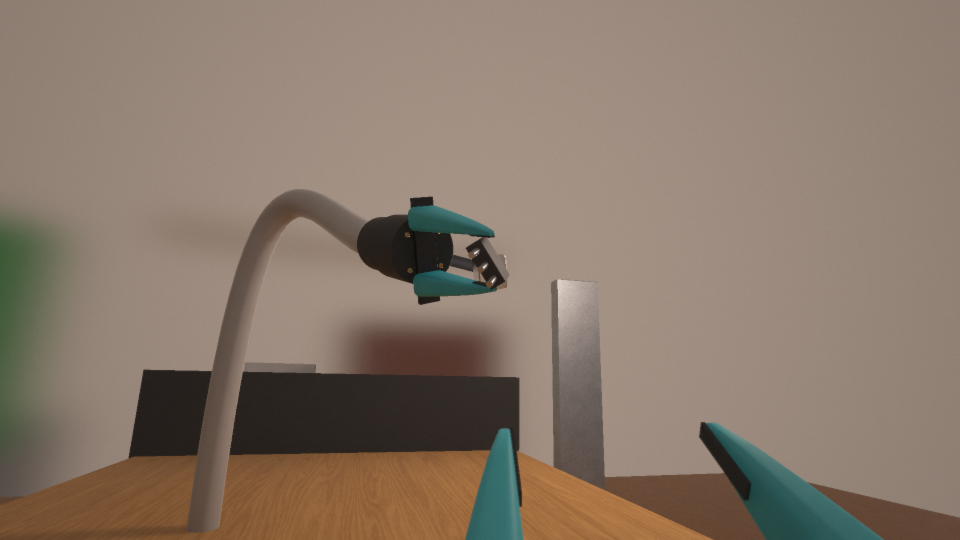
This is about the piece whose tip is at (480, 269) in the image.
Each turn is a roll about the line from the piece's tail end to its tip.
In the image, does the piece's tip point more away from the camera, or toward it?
toward
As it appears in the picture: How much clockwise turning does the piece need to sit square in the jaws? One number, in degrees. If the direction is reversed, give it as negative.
29
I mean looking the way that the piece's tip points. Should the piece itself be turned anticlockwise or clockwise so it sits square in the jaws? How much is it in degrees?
29° anticlockwise
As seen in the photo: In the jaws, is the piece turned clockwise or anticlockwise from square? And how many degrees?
29° anticlockwise
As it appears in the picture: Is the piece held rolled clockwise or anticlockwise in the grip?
anticlockwise
